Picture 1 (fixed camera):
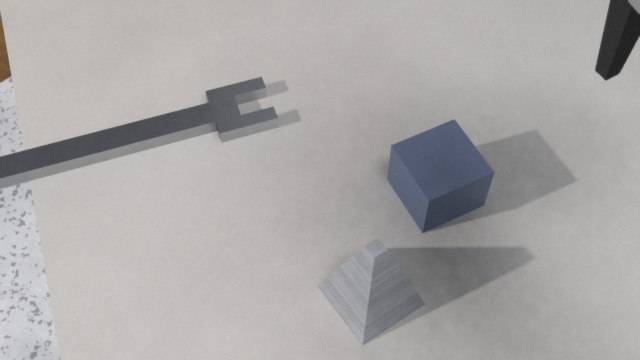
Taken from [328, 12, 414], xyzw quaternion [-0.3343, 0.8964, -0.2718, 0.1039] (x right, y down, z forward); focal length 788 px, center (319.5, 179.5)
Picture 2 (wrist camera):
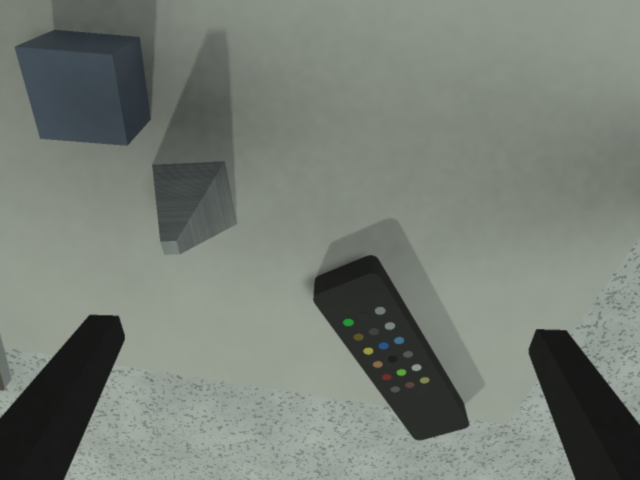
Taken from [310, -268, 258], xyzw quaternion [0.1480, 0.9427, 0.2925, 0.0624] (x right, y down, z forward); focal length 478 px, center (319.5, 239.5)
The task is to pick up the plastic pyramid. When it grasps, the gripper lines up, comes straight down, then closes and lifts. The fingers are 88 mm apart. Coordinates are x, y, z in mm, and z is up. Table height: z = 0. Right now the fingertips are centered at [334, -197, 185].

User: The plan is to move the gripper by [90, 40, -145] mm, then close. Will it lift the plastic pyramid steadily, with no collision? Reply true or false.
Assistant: true
